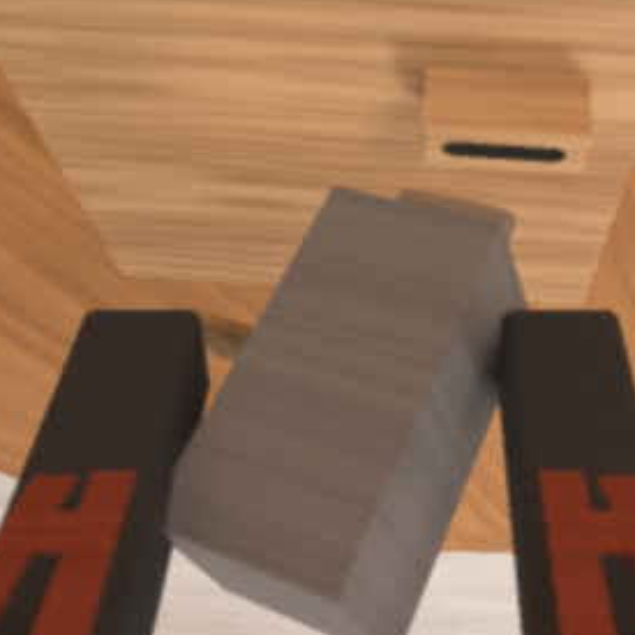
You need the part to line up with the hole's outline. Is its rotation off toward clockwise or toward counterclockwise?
It's off toward counterclockwise.
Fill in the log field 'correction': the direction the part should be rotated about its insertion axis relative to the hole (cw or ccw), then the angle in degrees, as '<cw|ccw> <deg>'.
cw 15.9
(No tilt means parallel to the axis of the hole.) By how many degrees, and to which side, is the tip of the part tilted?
18.8° to the right
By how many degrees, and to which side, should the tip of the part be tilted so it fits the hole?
18.8° to the left
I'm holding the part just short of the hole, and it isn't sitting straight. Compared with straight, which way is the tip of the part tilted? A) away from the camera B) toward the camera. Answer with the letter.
A
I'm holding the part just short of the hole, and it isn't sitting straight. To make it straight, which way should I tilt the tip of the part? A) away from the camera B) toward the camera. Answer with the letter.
B
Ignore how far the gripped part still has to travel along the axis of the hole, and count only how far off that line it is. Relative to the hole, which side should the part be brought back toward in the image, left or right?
Right
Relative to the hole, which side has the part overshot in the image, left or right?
Left
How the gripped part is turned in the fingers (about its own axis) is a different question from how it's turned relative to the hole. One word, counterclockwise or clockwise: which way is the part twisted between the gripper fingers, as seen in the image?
counterclockwise
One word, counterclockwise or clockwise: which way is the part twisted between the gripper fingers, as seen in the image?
counterclockwise
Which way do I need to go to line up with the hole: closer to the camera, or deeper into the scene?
Deeper into the scene.
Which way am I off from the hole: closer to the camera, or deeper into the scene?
Closer to the camera.
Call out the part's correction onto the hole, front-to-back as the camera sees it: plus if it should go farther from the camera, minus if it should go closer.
+8.7 mm
